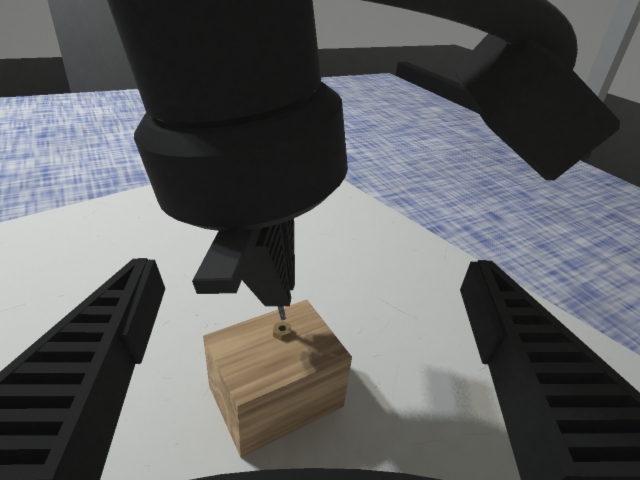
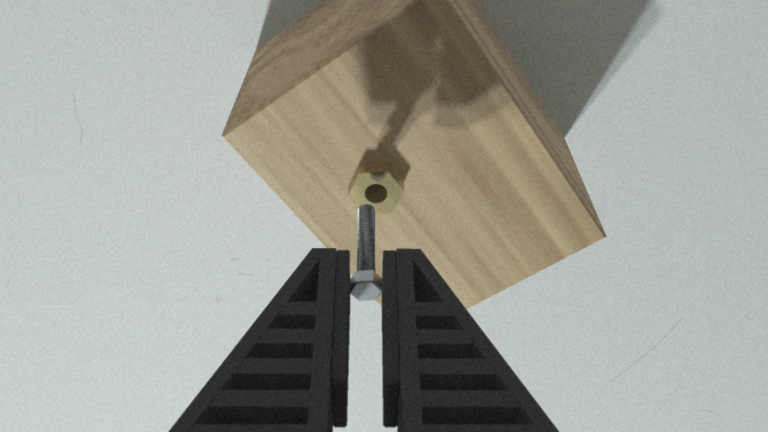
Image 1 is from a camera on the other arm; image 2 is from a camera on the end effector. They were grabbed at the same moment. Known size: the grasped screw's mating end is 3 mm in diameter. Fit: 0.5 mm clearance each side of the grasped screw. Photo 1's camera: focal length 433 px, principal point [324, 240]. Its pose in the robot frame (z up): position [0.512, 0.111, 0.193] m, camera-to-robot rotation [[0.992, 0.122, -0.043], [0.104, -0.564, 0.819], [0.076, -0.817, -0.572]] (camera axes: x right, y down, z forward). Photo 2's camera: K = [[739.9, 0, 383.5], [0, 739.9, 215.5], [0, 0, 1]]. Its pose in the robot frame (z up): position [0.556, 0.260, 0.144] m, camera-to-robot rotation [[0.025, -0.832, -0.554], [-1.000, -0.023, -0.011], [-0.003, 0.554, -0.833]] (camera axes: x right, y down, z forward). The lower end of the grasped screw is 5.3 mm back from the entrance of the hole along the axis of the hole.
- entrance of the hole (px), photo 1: [282, 328]
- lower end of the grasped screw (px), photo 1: [283, 318]
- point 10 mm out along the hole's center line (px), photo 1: [282, 313]
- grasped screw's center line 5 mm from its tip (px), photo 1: [281, 311]
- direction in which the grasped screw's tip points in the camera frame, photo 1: [0.11, 0.81, 0.57]
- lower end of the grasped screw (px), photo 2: [366, 209]
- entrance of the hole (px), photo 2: [376, 193]
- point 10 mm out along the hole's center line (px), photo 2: [375, 225]
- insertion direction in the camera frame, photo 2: [0.00, -0.55, 0.83]
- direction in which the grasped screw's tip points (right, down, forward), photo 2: [-0.01, -0.70, 0.72]
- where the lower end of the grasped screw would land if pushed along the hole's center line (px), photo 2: [367, 193]
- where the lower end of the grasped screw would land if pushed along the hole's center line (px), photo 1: [282, 325]
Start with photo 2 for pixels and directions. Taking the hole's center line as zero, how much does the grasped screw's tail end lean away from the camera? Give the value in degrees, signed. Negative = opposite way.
+10.5
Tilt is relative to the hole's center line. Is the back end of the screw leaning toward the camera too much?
No
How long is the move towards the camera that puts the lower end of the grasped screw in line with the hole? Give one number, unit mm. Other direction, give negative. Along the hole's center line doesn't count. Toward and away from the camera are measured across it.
0
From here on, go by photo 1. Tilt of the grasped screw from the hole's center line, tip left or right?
right
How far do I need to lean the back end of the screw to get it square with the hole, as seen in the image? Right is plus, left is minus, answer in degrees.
10.6°
